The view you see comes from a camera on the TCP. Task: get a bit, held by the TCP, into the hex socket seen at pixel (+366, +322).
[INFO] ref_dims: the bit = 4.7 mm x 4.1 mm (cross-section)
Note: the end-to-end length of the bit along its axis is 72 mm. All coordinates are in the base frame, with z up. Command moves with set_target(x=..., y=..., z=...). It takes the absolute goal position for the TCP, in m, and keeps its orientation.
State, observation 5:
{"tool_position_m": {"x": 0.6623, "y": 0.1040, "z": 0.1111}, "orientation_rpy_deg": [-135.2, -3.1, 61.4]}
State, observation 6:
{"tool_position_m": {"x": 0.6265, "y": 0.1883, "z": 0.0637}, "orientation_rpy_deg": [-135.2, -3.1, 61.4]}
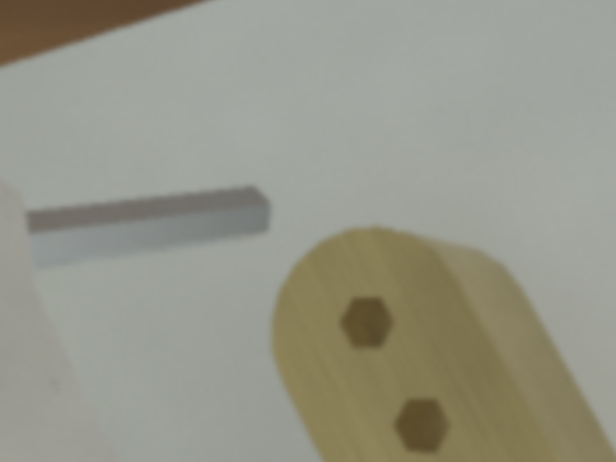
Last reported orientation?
[-135.2, -3.1, 61.4]

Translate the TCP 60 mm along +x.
set_target(x=0.6865, y=0.1883, z=0.0637)
